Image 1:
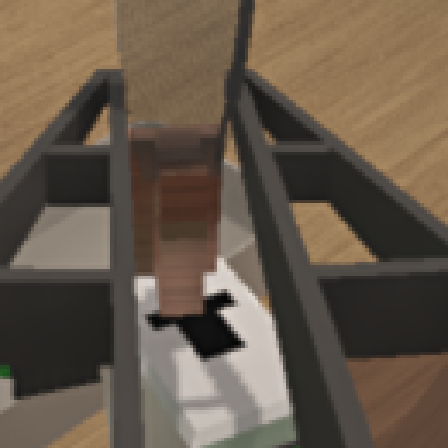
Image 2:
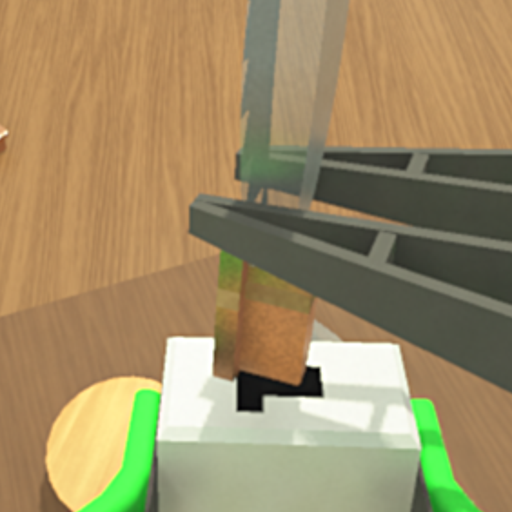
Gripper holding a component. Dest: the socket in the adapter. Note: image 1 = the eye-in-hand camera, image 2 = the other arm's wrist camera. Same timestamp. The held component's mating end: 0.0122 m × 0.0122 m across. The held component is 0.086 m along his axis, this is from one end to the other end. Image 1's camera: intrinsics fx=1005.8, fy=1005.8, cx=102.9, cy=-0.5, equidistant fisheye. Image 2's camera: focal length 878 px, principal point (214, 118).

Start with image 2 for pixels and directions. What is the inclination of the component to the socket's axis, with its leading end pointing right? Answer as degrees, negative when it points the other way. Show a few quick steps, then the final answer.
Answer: Leading end at (263, 362)
50 mm back along its center line: (297, 41)
If it were straight, that would be at (279, 49)
The difference has a component of 17.2 px right
At about 8.24 px/mm, that's 17.2 / 8.24 = 2.1 mm
Its back end leans asin(2.1 / 50) = 2° that way, so its leading end points left
Final answer: -2

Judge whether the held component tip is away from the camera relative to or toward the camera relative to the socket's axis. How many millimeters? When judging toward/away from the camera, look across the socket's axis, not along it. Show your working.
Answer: Image 2: leading end at (263, 362), socket at (279, 380)
Image 1: leading end at (176, 288), socket at (204, 327)
Let g be the gap along the axis, d the offset away from image 2's camera, and s the offset to the right in image 2
s ≈ -2.5 mm
In image 2 it looks 2.4 mm out along the axis: 0.71 g + 0.7 d + 0.01 s = 2.4
In image 1 it looks -3.6 mm across the axis (right is positive): 0.95 d + 0.32 s = -3.6
Solving: g = 6.3 mm, d = -2.9 mm
Final answer: 2.9 mm toward

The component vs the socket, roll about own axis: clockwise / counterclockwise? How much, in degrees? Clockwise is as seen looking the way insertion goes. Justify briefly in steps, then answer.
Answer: Across its leading end, its midline runs from (226, 352) to (302, 372)
Matched to the socket, that would run from (224, 359) to (303, 364)
So it's rolled about 17° clockwise
Final answer: 17° clockwise

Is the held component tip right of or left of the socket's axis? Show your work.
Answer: Leading end at (263, 362), socket at (279, 380)
Gap along the axis ≈ 6.2 mm
Pushed straight in, it lands at (262, 393)
Its miss has a component of 16.7 px left
Scale that way ≈ 6.62 px/mm
Offset = 16.7 / 6.62 = 2.5 mm
Final answer: Left

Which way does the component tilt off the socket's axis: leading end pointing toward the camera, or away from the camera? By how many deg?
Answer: 4° toward
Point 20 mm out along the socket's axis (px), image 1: (198, 208)
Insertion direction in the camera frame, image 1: [0.09, 0.93, 0.35]
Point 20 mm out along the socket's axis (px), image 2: (286, 276)
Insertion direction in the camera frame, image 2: [-0.01, 0.88, 0.47]
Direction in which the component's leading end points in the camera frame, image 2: [-0.06, 0.91, 0.42]
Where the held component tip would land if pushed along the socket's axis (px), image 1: (178, 322)

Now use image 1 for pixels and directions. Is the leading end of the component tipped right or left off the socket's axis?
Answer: Left

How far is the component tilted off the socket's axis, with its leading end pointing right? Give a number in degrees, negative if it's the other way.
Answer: -4
